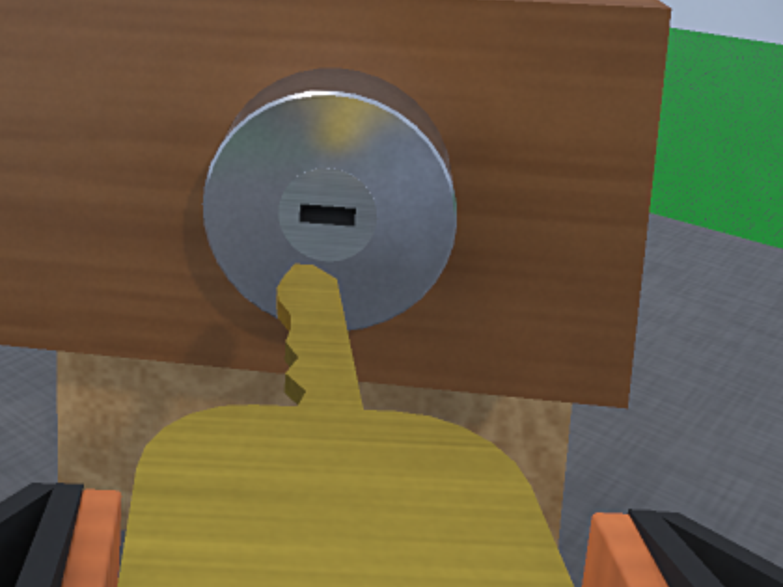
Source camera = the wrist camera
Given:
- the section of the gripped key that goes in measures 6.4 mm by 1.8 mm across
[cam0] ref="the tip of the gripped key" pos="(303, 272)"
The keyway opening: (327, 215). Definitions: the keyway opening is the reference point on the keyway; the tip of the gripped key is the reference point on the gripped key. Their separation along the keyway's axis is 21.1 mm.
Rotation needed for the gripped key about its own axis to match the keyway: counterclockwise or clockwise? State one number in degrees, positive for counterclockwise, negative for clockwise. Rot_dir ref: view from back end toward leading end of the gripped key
2
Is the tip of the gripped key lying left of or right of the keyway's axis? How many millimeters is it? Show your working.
Leading end at (303, 272), keyway at (327, 215)
Gap along the axis ≈ 21.1 mm
Pushed straight in, it lands at (317, 199)
Its miss has a component of 12.2 px left
Scale that way ≈ 8.03 px/mm
Offset = 12.2 / 8.03 = 1.5 mm
Final answer: 1.5 mm left
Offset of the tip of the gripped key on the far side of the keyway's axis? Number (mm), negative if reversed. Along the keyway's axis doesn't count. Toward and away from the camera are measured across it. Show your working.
Leading end at (303, 272), keyway at (327, 215)
Gap along the axis ≈ 21.1 mm
Pushed straight in, it lands at (317, 199)
Its miss has a component of 13.6 px closer to the camera
Scale that way ≈ 7.52 px/mm
Offset = 13.6 / 7.52 = 1.8 mm
Final answer: -1.8
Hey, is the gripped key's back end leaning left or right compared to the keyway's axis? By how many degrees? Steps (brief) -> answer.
Leading end at (303, 272)
30 mm back along its center line: (327, 452)
If it were straight, that would be at (268, 444)
The difference has a component of 59.3 px right
At about 13.36 px/mm, that's 59.3 / 13.36 = 4.4 mm
Its back end leans asin(4.4 / 30) = 8° that way, so its leading end points left
Final answer: 8 degrees right
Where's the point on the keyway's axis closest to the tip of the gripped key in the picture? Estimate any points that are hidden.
(314, 291)
